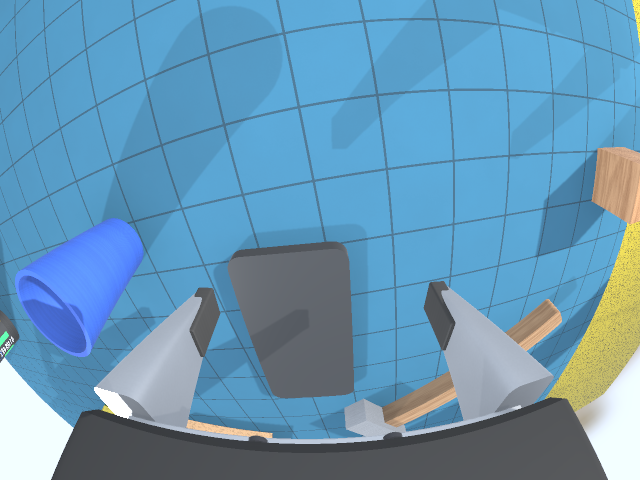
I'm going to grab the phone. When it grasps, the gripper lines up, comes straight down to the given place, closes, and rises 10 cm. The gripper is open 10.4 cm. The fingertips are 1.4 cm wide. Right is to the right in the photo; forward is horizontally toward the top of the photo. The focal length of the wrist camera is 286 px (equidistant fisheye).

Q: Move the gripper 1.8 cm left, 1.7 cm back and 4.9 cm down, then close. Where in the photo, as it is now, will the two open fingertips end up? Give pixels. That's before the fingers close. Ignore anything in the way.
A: [217, 273] and [371, 270]

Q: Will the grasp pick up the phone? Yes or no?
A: Yes

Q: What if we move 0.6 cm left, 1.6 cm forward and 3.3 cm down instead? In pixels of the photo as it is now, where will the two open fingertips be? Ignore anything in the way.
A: [218, 242] and [401, 237]

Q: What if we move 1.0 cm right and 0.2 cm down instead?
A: [237, 299] and [442, 292]
